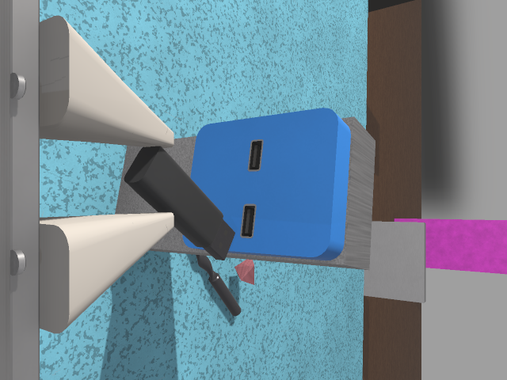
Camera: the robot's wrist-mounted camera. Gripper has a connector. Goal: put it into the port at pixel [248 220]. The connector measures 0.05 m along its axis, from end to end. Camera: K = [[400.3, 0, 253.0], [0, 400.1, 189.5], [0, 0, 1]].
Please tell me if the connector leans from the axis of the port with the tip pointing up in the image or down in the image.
Down
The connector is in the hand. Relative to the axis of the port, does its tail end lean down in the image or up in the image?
Up
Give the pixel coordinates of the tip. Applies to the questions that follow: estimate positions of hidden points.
(225, 246)
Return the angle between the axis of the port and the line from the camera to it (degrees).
35°
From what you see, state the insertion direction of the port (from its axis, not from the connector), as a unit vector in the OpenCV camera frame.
[0.53, 0.23, 0.81]
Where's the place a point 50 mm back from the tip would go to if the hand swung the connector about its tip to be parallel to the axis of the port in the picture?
(119, 225)
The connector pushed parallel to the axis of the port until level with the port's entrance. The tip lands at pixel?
(240, 248)
